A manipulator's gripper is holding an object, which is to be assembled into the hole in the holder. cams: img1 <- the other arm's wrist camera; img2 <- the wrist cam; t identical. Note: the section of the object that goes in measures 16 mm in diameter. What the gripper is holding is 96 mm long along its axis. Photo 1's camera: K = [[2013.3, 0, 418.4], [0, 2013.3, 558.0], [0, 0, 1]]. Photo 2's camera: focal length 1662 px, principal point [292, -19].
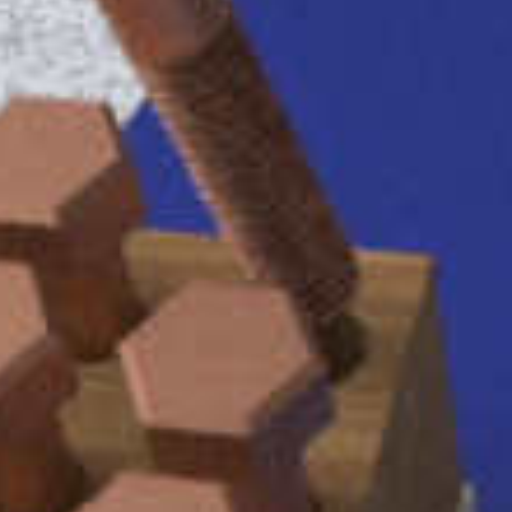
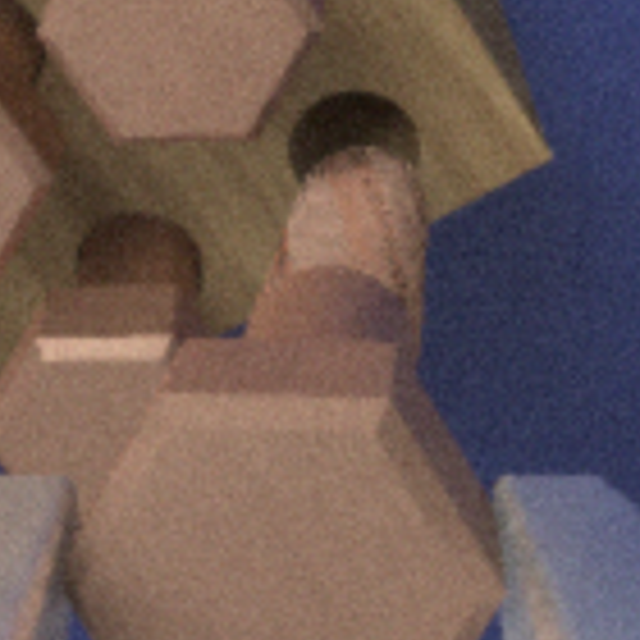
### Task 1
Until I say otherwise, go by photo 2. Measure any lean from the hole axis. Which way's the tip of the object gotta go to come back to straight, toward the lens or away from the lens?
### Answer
Toward
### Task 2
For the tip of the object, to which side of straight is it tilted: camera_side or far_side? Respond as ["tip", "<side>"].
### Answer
["tip", "far_side"]
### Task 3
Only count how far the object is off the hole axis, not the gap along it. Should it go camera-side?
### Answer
Yes.
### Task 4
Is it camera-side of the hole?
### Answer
No.
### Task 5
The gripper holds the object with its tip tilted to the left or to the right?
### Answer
The tip is tilted to the right.
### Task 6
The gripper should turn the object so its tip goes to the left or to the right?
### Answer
So the tip goes to the left.
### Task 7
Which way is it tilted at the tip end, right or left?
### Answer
right
